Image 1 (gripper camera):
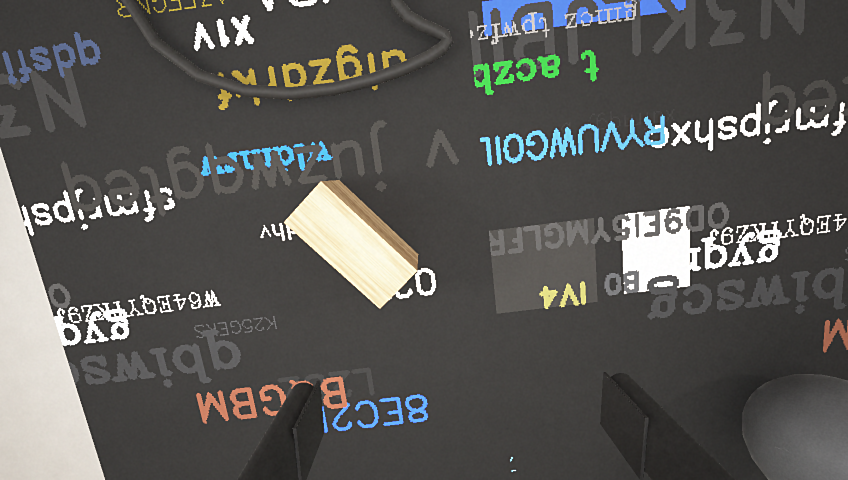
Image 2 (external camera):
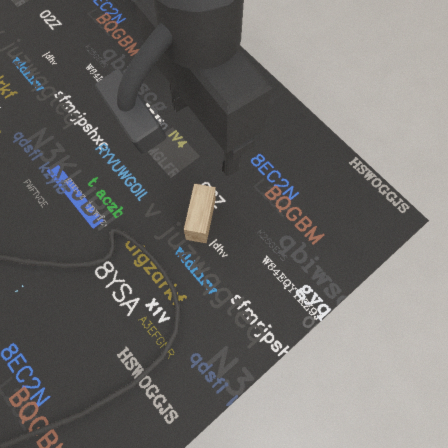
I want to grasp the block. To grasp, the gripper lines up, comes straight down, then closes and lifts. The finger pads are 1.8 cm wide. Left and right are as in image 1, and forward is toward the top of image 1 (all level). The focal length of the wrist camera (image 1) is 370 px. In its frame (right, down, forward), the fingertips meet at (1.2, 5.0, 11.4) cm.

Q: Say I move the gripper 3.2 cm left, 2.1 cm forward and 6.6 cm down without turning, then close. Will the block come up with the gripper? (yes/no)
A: yes
